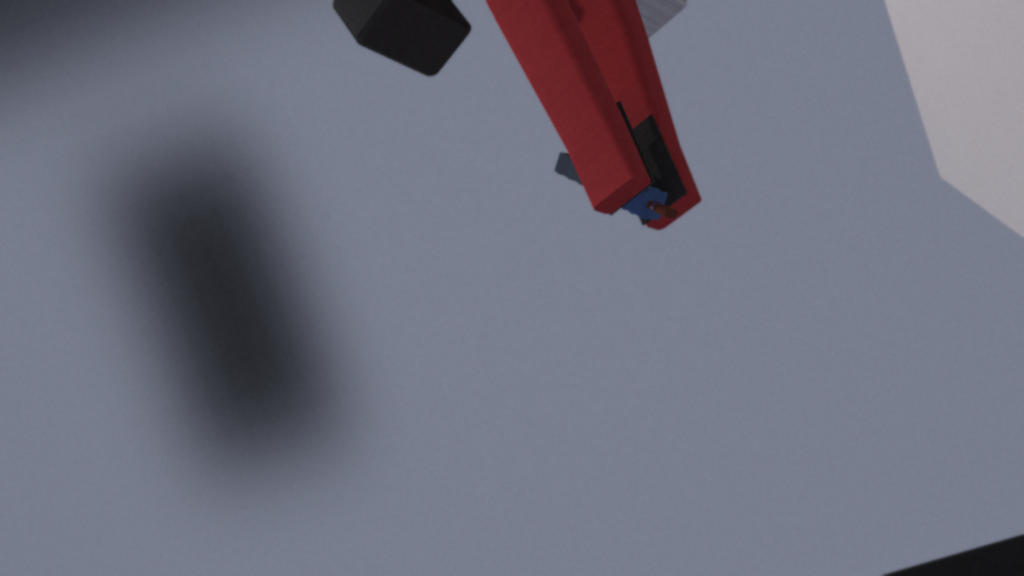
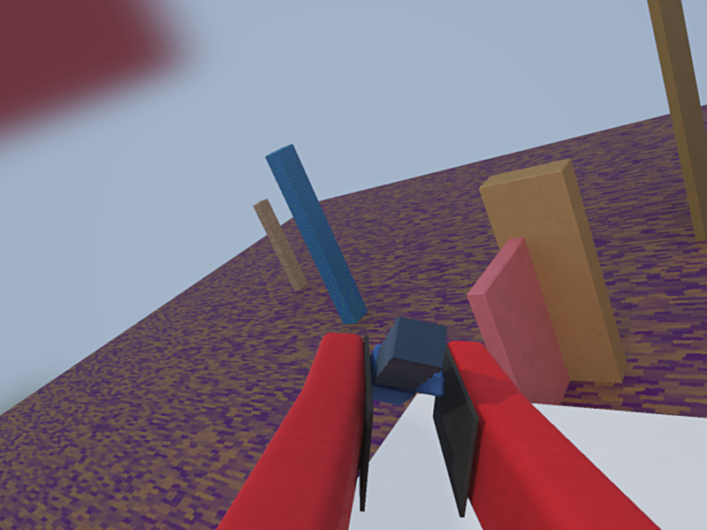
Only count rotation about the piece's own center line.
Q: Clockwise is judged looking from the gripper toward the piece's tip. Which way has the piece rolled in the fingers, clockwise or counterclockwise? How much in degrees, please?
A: Clockwise, 8°
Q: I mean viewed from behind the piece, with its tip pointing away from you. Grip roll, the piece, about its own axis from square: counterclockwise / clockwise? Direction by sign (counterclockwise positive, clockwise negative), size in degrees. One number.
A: -8
